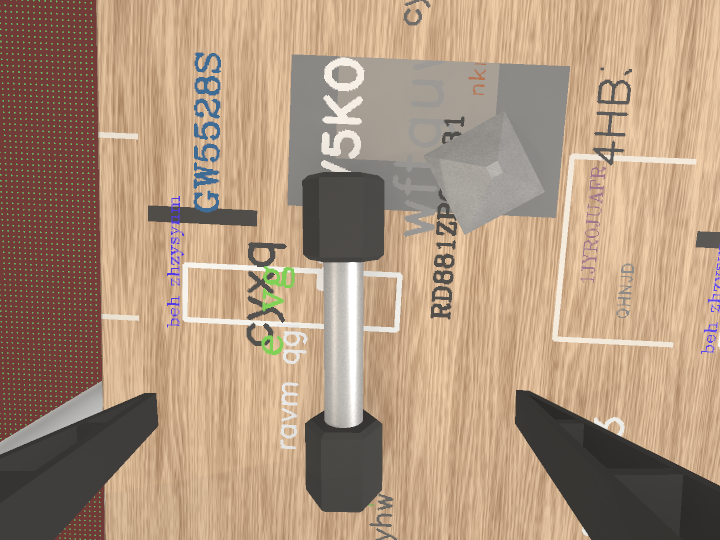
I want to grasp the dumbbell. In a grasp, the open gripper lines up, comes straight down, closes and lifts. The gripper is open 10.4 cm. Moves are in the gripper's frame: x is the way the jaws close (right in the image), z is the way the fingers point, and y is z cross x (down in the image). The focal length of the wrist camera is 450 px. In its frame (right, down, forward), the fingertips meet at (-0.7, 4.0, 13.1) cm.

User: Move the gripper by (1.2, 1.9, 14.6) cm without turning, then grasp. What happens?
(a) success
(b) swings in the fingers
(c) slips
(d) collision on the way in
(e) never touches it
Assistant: a
